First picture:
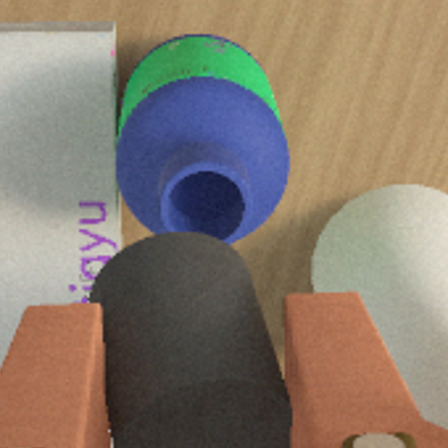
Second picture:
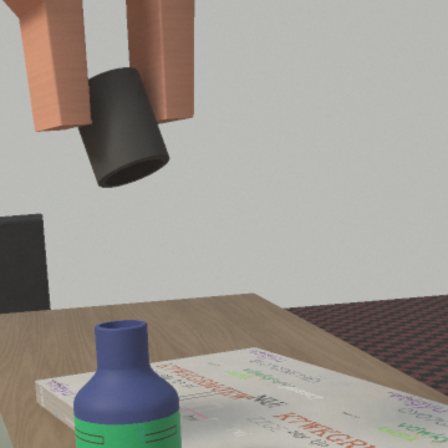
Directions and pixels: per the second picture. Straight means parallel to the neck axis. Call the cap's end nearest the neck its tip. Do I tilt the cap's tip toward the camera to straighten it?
No.
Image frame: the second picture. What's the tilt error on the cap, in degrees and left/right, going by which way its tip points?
16° right
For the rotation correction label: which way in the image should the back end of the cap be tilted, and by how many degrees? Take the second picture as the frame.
Right, 16°
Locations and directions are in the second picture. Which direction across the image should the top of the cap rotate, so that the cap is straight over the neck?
Right
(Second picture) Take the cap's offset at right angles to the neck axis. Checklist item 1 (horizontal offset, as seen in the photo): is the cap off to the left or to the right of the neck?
Right
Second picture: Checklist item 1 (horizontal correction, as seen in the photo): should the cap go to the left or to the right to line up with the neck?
Left
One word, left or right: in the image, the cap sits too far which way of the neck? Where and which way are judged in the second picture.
right
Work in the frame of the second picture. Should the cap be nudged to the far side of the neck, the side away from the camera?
Yes
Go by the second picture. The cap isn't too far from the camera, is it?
No, it isn't.
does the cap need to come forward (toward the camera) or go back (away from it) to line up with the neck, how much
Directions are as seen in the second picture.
back, 1 mm
